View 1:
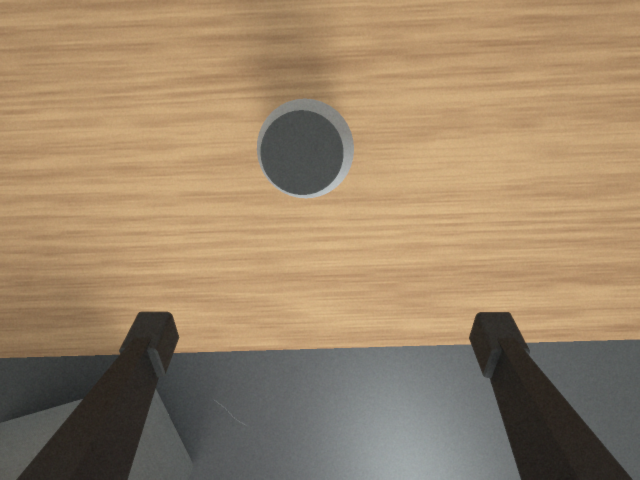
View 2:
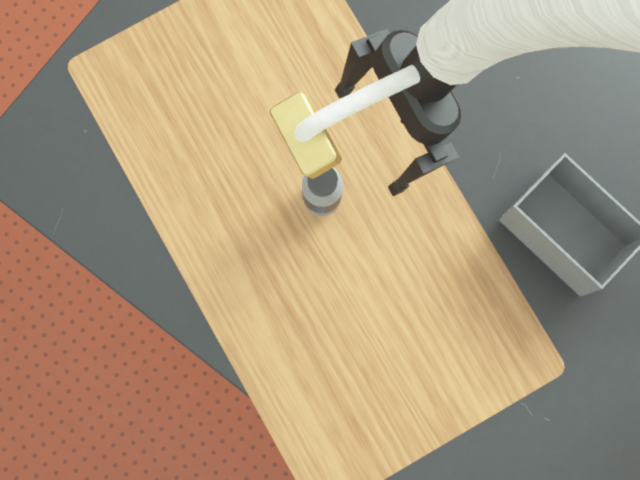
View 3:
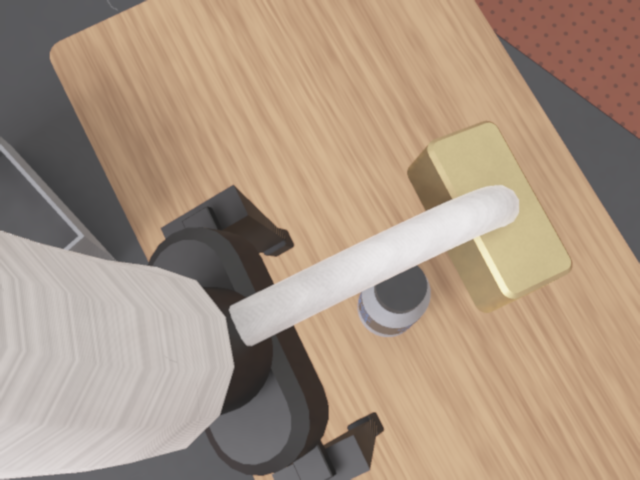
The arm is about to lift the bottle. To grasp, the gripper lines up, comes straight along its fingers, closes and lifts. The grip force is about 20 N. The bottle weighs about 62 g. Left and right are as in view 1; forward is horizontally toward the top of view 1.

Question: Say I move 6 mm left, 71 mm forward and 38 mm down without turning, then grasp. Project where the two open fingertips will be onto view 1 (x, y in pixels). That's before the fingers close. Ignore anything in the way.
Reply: [179, 89] and [436, 88]

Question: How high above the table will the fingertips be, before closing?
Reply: 74 mm

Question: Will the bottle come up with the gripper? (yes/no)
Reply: no
